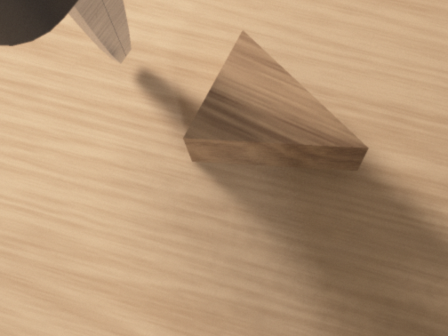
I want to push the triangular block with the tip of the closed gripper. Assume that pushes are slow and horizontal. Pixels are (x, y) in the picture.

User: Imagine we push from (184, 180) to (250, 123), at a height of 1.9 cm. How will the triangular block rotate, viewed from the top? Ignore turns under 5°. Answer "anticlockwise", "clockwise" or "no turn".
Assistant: clockwise
